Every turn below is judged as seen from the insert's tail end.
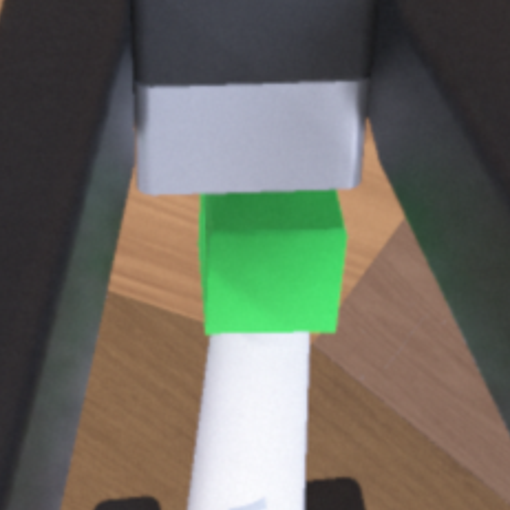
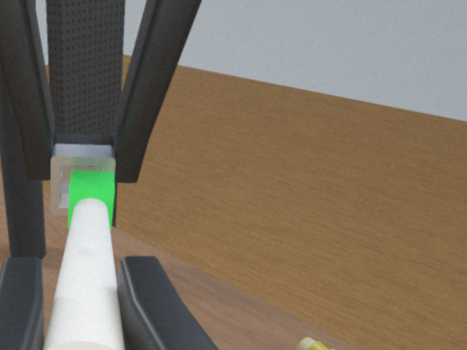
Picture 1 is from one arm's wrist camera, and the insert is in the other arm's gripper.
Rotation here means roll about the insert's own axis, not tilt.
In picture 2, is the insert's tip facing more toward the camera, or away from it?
Away
